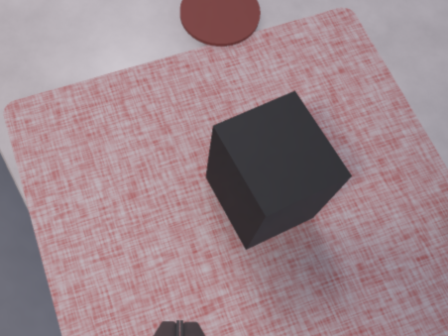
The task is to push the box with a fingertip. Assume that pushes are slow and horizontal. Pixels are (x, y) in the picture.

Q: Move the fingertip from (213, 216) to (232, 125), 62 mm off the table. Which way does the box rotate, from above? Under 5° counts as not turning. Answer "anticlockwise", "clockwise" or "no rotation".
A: clockwise
